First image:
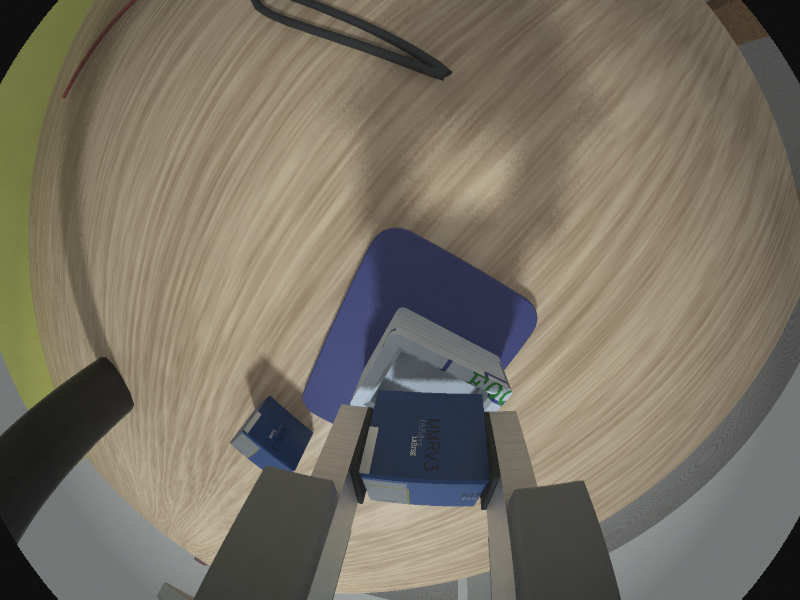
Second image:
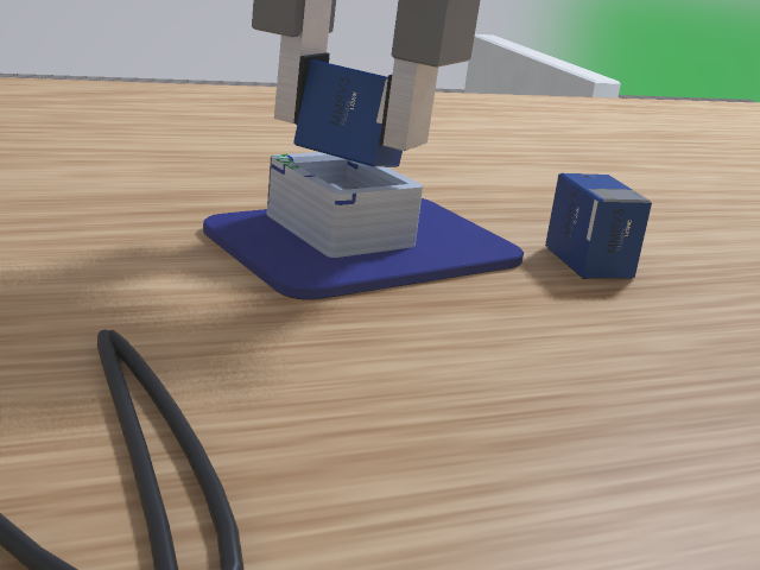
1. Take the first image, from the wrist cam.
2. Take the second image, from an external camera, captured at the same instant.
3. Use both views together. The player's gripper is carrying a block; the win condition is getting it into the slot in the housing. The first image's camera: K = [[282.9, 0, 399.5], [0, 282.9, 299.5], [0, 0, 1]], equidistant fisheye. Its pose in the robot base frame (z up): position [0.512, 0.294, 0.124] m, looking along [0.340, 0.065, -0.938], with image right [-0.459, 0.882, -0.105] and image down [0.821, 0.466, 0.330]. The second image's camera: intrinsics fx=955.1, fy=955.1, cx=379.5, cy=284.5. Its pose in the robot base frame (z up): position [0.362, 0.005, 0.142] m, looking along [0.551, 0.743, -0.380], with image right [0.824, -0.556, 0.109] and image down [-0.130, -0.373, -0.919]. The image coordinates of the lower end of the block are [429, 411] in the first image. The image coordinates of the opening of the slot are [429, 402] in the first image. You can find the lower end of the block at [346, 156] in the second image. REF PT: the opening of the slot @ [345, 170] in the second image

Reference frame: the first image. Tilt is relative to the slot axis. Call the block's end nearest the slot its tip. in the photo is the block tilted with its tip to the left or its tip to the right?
right
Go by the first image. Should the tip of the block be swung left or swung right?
It should be swung left.
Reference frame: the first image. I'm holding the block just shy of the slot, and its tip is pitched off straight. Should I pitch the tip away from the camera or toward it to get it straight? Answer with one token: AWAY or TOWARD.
AWAY
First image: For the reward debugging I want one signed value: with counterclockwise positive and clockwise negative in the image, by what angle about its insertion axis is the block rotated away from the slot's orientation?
28.5°
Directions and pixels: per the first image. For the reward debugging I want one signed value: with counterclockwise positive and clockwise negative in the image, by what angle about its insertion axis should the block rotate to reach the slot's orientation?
-28.5°
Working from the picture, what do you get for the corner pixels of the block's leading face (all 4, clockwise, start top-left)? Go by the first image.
[381, 389], [479, 393], [470, 427], [386, 423]
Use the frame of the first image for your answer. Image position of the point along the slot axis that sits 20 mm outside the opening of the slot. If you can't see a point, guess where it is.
[428, 436]
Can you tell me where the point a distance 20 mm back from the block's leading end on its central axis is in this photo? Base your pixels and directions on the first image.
[426, 455]
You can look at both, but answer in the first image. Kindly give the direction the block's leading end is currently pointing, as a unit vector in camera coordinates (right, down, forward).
[0.12, -0.52, 0.84]
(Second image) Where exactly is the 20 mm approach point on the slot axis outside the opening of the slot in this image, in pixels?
[349, 124]
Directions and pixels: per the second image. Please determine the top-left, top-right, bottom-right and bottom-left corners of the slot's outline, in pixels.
[290, 158], [348, 155], [402, 182], [342, 188]
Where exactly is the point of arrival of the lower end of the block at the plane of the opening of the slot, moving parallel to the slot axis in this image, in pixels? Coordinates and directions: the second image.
[344, 170]
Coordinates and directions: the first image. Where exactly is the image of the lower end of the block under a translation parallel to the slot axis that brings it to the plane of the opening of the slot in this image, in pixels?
[429, 401]
